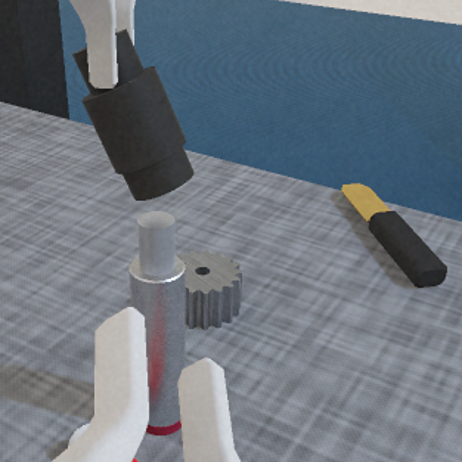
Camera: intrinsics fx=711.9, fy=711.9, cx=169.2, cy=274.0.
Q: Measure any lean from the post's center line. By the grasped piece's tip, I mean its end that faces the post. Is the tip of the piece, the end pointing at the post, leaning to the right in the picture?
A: Yes
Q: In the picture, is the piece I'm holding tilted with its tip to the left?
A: No
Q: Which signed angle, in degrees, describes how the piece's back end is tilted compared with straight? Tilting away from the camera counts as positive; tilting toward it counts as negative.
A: +11°
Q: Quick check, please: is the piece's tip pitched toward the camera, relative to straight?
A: Yes
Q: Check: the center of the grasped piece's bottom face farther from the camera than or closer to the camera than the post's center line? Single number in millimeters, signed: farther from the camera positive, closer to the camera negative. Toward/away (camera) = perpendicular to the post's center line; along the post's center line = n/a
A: +3.2
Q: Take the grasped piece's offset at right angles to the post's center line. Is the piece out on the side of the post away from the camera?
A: Yes
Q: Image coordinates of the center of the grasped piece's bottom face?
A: (164, 185)
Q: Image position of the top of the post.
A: (156, 220)
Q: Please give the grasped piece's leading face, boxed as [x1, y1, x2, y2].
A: [134, 170, 194, 201]
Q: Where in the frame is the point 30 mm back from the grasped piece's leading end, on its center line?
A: (129, 108)
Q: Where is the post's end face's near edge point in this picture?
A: (156, 229)
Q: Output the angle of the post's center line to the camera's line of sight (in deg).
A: 61°
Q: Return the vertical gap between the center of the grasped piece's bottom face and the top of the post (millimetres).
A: 12.5 mm
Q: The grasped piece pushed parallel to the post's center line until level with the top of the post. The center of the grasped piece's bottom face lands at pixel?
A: (164, 215)
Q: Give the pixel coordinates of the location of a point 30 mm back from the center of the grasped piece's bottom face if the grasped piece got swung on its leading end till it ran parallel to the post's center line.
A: (162, 105)
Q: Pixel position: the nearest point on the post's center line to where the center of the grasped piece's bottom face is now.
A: (155, 189)
